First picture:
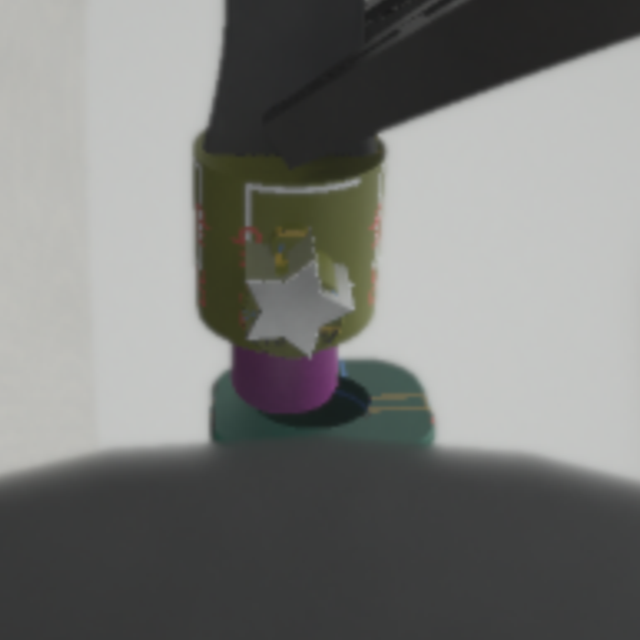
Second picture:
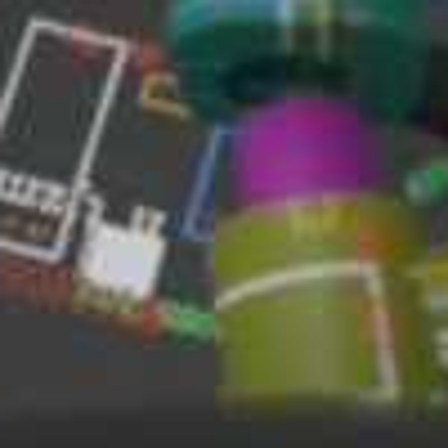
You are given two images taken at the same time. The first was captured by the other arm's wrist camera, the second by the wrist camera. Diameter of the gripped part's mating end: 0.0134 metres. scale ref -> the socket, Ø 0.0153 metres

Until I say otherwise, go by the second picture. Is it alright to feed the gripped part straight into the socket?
No. Tilt the gripped part's back end 8° left, pivoting on its tip. Move the gripped part 0.0008 m left and 0.0036 m to the near side. Then push it straight in.
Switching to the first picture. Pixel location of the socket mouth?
(311, 398)
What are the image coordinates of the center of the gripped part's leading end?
(284, 383)
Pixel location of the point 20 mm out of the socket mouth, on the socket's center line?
(315, 252)
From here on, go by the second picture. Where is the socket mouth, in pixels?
(290, 85)
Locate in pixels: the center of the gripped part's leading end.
(297, 123)
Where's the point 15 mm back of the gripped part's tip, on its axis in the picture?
(317, 259)
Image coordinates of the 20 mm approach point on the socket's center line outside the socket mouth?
(288, 273)
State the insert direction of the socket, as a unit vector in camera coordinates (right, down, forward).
[-0.01, -0.97, 0.24]
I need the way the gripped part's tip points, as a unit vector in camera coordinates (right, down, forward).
[-0.14, -0.96, 0.23]
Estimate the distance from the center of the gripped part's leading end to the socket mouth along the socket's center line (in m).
0.0027 m
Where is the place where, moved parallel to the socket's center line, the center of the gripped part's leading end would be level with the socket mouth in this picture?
(298, 99)
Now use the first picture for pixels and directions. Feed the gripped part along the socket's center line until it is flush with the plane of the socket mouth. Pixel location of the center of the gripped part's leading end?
(283, 401)
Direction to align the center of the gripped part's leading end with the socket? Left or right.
right
